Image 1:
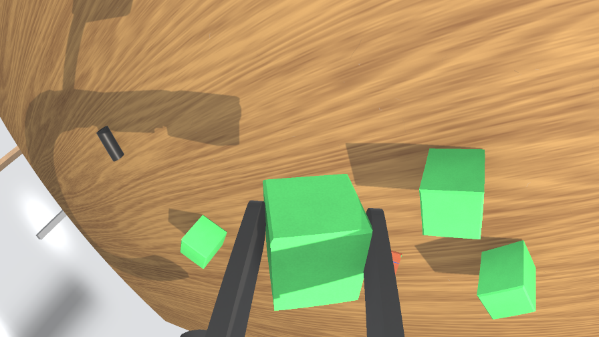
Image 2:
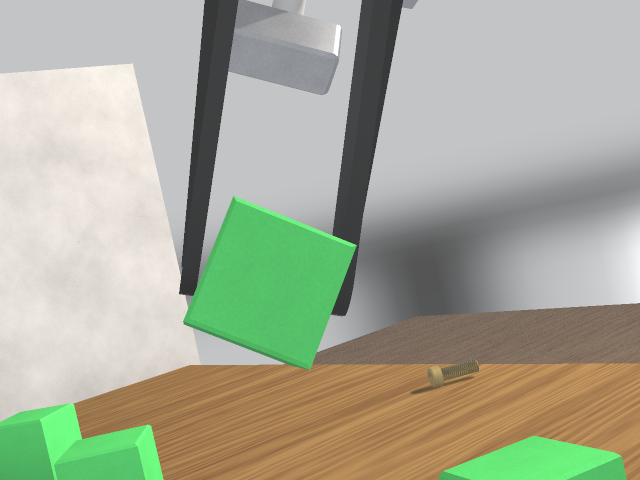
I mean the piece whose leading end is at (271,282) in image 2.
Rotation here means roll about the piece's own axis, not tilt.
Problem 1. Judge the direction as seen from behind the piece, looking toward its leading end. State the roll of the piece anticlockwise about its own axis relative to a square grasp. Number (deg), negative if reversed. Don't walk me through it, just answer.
14

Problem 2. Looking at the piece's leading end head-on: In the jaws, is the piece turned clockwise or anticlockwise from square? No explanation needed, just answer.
clockwise

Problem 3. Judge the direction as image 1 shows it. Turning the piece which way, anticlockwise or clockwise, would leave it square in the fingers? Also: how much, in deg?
clockwise, 14°

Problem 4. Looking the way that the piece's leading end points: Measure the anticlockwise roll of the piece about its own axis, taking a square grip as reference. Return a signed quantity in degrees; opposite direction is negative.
14
